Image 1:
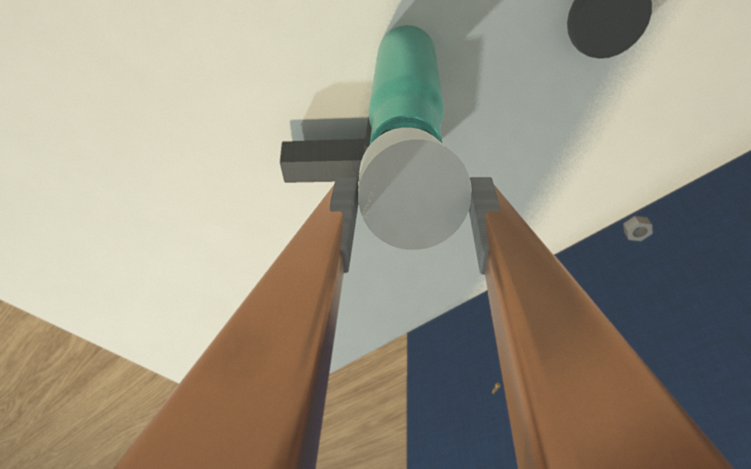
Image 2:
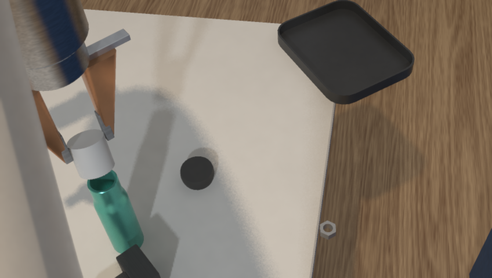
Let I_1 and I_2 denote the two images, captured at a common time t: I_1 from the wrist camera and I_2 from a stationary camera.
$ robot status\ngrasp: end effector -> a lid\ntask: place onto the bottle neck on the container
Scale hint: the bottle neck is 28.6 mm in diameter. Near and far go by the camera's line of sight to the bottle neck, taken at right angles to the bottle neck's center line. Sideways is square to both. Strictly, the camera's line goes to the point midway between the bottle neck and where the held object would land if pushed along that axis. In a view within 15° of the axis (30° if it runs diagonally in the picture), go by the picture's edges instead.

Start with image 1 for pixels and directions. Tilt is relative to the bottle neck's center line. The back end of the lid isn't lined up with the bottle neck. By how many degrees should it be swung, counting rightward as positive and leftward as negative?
-5°
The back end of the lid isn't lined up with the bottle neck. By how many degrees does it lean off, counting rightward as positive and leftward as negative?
+5°
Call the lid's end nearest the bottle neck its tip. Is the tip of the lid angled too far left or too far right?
Too far left
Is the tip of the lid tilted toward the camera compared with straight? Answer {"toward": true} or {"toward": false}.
{"toward": false}
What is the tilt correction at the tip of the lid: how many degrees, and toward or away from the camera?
21° toward the camera
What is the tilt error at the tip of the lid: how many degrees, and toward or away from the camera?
21° away from the camera
